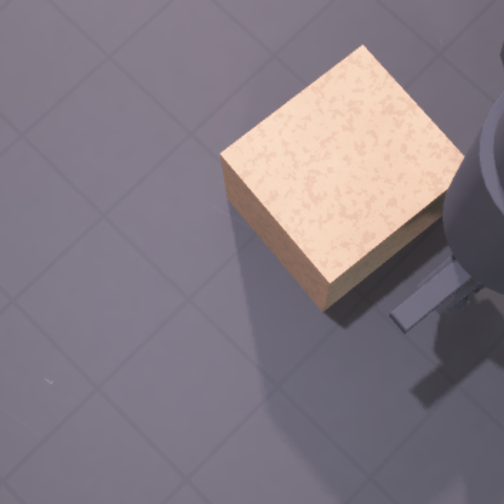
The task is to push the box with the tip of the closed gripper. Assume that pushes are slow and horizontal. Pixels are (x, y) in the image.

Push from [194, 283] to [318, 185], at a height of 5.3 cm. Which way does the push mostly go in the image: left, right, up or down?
right

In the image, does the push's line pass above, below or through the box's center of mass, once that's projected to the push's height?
Through it

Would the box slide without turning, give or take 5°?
Yes
